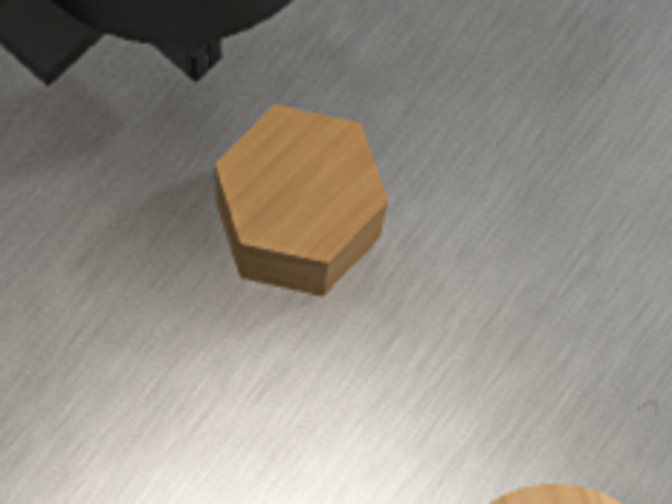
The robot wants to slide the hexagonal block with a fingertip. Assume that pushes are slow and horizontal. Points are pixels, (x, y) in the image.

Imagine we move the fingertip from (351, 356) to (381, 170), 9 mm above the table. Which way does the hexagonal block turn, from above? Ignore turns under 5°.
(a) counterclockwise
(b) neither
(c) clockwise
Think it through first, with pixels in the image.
In the image, it goes mostly up.
The center of mass is at (299, 201). Projected to the push's height, it's at (298, 208).
The push's line passes right of the center of mass.
Pushing up, right of the center of mass, turns it counterclockwise.
Answer: a
